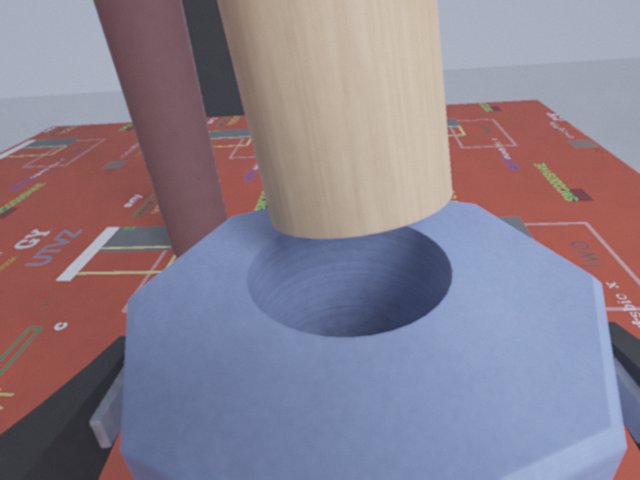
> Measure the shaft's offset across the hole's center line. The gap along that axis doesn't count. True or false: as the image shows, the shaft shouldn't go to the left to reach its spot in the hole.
False
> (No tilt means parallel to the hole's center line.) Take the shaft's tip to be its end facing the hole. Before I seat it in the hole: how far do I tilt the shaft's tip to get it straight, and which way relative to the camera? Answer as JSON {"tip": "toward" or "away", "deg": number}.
{"tip": "away", "deg": 8}
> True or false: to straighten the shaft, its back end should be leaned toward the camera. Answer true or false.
true
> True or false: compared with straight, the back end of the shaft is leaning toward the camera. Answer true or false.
false
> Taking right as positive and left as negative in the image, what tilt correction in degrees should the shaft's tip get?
-7°
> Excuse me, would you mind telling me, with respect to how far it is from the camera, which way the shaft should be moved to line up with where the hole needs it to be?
Nearer the camera
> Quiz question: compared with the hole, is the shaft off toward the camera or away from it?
Away from it
